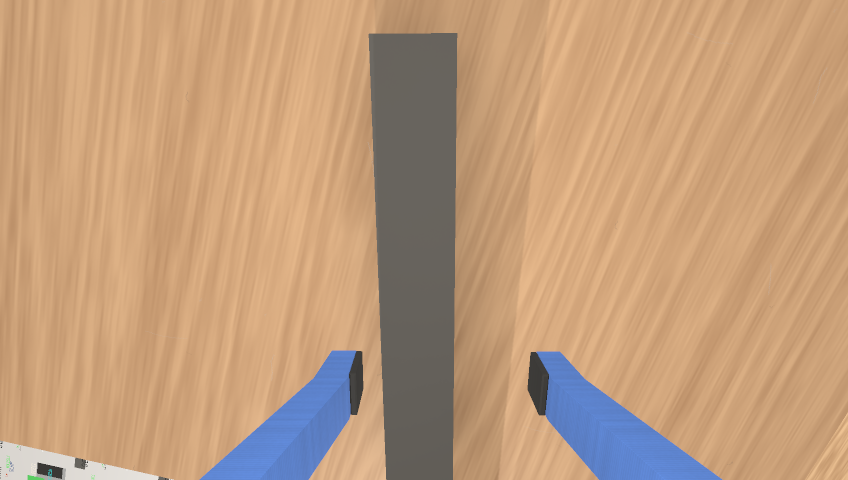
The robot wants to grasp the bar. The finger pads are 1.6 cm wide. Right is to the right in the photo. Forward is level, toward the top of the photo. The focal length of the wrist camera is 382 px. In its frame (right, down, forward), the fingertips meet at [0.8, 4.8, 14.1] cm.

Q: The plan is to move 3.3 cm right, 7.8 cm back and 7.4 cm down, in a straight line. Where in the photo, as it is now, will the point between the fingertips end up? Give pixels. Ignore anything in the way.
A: [491, 416]

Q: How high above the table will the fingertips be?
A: 1.9 cm

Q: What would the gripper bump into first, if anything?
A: The bar

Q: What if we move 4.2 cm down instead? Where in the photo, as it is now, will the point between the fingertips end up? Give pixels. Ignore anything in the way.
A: [440, 320]

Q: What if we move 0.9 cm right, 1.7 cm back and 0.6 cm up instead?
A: [471, 419]

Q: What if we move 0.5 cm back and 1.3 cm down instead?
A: [443, 362]

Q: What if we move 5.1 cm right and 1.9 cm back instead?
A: [578, 413]
